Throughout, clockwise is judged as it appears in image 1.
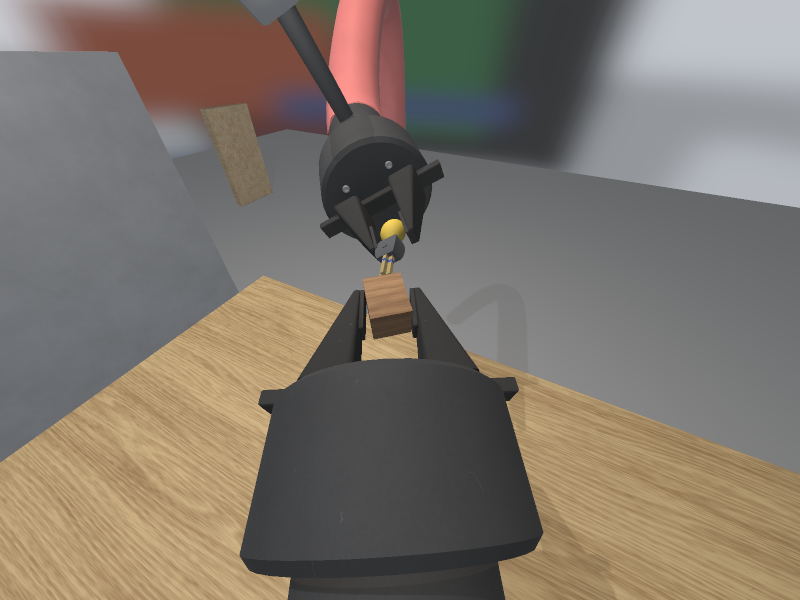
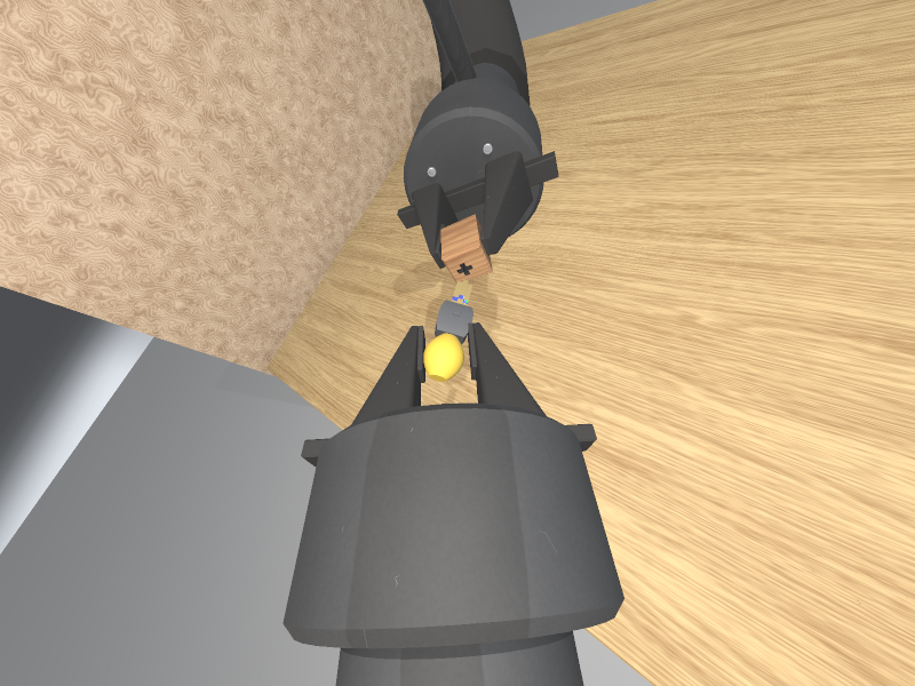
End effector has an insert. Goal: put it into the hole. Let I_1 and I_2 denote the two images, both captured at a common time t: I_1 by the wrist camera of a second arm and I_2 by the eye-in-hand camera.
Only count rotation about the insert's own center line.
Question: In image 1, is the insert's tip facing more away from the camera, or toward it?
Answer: toward
